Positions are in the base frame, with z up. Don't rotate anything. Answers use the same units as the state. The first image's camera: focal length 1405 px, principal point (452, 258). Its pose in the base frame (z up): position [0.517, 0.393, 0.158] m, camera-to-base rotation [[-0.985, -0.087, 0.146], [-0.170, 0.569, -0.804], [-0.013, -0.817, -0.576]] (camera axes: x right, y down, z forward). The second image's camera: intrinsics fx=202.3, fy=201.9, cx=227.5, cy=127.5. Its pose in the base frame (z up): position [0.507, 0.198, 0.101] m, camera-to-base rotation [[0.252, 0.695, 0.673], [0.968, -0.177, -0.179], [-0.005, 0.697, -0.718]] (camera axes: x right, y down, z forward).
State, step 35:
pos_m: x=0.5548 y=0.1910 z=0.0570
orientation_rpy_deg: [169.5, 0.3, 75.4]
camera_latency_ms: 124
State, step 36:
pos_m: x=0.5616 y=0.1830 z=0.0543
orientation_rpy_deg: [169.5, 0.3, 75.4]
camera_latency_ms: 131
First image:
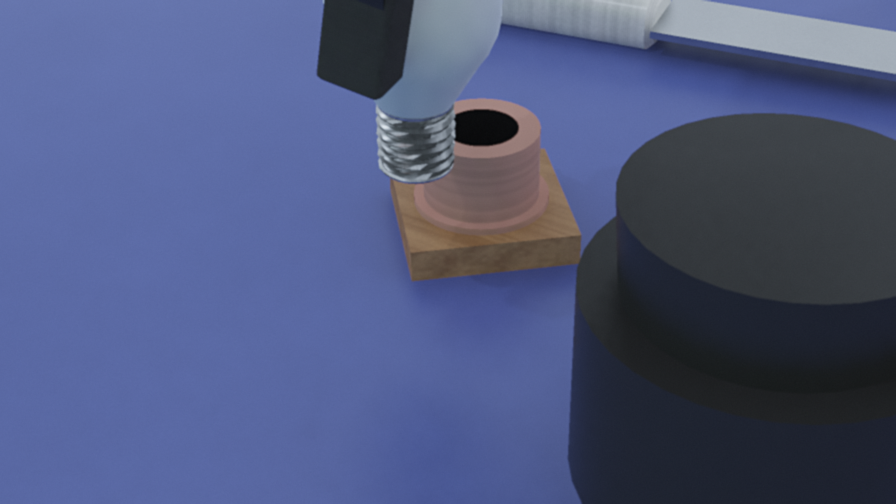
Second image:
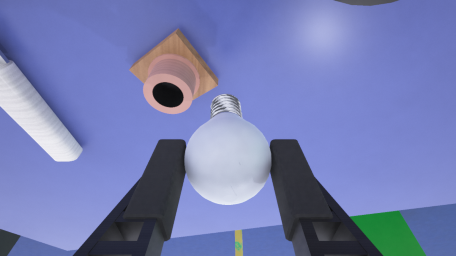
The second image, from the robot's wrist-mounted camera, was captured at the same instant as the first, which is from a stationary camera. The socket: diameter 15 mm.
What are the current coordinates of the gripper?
x=0.5616 y=0.1830 z=0.0543

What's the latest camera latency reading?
131 ms

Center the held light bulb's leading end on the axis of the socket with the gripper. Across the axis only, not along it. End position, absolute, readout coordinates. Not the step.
x=0.5541 y=0.1560 z=0.0543

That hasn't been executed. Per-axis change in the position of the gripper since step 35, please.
x=0.0068 y=-0.0080 z=-0.0027
